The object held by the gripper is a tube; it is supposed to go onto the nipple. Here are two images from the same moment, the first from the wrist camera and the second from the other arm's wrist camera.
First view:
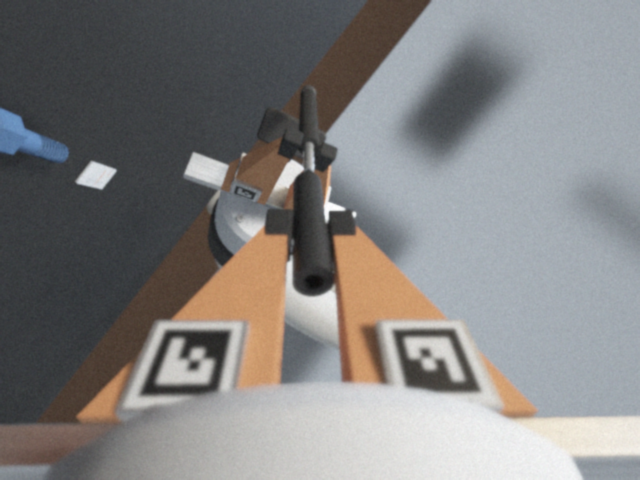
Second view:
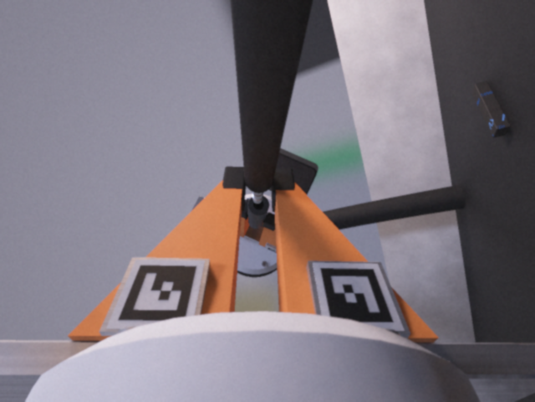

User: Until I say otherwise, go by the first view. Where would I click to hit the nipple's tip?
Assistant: [308, 172]
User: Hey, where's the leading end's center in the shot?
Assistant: [307, 183]
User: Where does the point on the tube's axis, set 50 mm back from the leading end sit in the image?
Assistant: [312, 273]
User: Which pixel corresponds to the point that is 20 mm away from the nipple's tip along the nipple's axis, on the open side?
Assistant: [308, 198]
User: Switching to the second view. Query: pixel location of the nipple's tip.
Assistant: [257, 199]
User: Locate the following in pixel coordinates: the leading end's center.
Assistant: [258, 204]
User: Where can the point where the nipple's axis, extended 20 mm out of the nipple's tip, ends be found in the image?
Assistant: [256, 209]
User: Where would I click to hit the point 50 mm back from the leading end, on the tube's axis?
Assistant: [256, 220]
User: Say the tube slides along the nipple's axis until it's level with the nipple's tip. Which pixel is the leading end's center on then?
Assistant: [259, 198]
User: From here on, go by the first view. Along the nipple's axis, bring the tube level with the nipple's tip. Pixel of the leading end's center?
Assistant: [307, 170]
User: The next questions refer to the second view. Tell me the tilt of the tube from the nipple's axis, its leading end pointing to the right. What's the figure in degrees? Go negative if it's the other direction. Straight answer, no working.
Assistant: 1
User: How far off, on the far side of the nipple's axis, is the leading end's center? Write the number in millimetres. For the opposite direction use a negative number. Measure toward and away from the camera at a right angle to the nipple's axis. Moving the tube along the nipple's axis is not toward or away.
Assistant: 0.4
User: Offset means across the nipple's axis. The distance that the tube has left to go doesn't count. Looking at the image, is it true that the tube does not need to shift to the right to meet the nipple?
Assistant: Yes
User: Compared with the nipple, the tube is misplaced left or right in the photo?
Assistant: Right
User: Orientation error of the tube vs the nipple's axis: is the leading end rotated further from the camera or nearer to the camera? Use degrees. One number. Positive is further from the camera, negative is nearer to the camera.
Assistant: -3
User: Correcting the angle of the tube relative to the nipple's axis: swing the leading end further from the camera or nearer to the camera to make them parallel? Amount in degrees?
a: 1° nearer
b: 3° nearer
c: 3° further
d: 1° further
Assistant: c
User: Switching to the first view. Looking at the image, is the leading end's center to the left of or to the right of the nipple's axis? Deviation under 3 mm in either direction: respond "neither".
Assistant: neither
